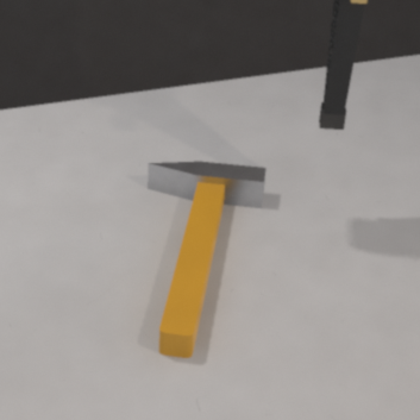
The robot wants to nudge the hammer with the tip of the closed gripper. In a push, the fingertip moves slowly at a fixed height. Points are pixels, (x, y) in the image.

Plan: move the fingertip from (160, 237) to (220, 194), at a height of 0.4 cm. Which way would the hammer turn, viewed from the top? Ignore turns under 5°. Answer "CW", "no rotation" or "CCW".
CCW
